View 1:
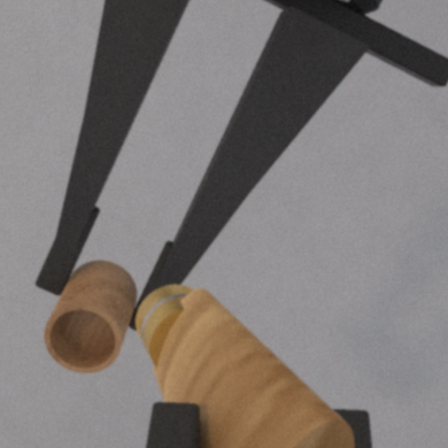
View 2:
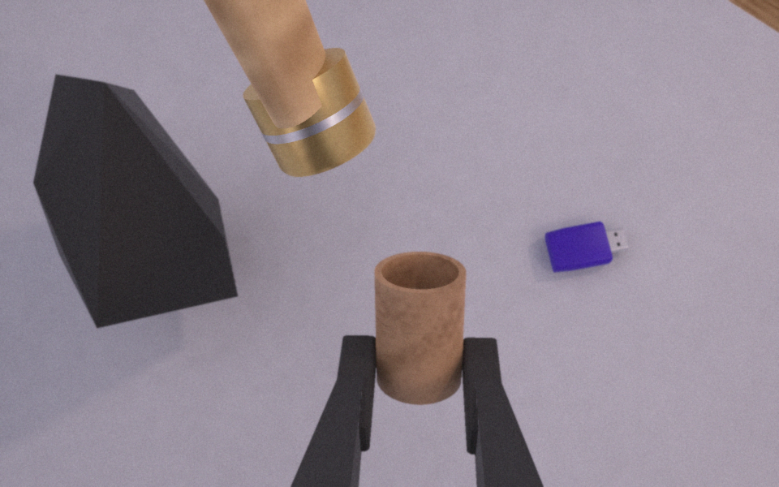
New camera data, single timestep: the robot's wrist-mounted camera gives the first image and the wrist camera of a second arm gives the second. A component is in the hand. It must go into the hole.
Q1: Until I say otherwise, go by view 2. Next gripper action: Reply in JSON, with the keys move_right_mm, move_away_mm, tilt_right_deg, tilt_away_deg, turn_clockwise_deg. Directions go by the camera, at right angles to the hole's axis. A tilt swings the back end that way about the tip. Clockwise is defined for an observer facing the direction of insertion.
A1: {"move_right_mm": 13.1, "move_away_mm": 28.9, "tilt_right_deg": 20, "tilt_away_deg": 8, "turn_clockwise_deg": 0}
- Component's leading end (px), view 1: [170, 316]
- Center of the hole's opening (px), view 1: [82, 339]
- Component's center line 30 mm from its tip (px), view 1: [226, 407]
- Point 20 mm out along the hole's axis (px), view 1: [62, 387]
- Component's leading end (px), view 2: [329, 149]
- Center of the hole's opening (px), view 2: [420, 270]
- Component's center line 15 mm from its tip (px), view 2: [274, 32]
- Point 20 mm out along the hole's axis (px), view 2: [421, 166]
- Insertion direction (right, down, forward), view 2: [0.01, 0.91, 0.41]
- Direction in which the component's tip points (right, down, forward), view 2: [0.35, 0.79, 0.50]
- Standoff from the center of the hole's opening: 31.3 mm
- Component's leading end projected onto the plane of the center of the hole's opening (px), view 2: [339, 363]
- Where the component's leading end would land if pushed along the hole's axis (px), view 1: [187, 247]
